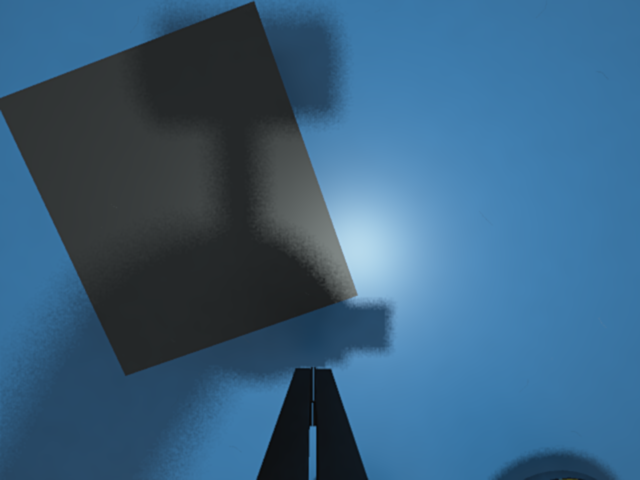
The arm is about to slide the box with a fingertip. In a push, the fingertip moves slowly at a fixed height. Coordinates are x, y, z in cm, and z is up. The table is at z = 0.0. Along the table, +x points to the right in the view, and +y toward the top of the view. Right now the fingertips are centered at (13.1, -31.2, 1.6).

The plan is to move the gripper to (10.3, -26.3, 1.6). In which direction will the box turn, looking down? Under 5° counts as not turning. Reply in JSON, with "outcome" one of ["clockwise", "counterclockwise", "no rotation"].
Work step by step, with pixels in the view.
The push goes from (313, 378) to (247, 268).
In the view, it goes mostly up.
The center of mass is at (201, 199).
The push's line passes through the center of mass.
Pushing up, through the center of mass, slides it with almost no turn.
Answer: {"outcome": "no rotation"}

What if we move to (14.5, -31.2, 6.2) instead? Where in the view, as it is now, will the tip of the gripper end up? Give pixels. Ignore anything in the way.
(357, 452)

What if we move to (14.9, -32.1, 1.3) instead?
(354, 391)

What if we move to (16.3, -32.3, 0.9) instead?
(382, 390)

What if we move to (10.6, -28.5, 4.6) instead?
(242, 348)

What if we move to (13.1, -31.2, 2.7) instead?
(313, 392)
